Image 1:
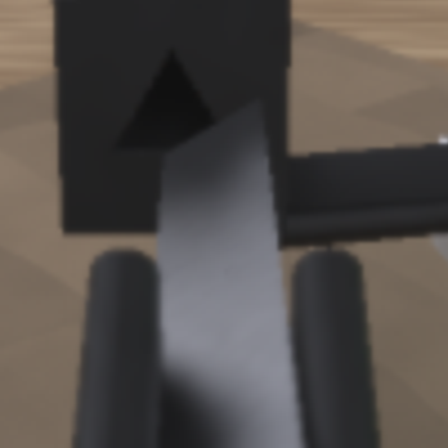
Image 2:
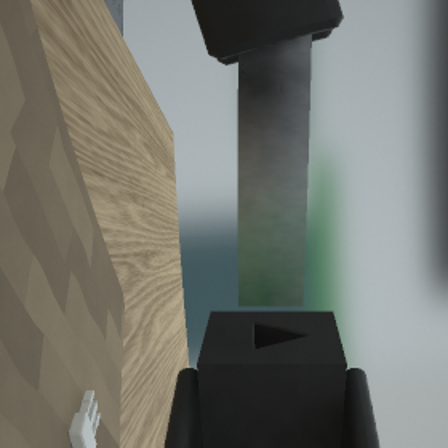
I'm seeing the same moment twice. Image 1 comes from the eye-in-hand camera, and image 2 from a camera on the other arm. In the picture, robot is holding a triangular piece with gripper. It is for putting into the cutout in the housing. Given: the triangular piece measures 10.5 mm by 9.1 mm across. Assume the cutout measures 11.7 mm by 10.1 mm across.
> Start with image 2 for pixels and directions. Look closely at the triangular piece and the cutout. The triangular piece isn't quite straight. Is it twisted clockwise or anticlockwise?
clockwise
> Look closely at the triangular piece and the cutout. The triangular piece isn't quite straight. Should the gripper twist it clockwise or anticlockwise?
anticlockwise
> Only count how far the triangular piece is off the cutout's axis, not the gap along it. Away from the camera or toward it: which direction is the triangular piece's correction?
Away from the camera.
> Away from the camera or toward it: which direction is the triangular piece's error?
Toward the camera.
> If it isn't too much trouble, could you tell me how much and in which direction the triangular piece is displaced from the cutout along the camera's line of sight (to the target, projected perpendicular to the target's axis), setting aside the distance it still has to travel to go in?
5.4 mm toward the camera
